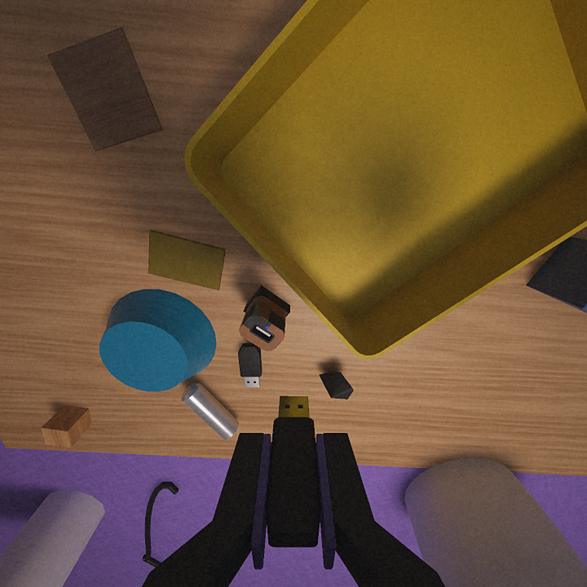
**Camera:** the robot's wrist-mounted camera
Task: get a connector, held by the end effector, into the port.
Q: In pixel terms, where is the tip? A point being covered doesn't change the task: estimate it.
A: (293, 399)
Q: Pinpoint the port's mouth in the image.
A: (262, 333)
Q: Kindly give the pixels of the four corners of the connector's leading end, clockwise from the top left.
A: (279, 395), (308, 395), (307, 403), (279, 403)
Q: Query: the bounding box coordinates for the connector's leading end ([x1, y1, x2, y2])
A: [279, 395, 308, 403]
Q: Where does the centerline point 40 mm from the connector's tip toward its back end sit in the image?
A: (293, 514)
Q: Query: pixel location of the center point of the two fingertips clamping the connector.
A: (293, 444)
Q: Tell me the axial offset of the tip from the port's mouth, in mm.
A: 42.3 mm
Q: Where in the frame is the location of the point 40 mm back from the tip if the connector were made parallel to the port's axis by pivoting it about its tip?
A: (294, 516)
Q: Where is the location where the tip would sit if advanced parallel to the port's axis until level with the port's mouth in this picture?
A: (293, 342)
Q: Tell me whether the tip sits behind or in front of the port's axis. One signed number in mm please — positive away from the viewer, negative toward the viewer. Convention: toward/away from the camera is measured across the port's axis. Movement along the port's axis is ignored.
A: 3.8
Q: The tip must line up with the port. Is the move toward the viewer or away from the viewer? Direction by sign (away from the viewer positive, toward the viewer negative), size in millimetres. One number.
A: -3.8
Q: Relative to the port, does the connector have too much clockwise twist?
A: No.
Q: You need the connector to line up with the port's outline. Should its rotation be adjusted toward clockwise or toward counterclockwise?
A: It should be adjusted toward clockwise.
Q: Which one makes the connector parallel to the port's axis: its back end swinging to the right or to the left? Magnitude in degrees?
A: 0°
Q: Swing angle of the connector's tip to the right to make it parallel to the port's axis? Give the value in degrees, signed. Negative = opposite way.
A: 0
